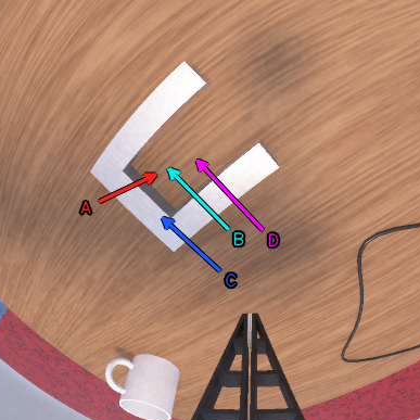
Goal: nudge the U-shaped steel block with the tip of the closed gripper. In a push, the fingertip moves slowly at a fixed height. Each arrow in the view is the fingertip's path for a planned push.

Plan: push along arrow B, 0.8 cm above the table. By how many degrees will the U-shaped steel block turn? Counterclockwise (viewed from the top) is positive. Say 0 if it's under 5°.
0
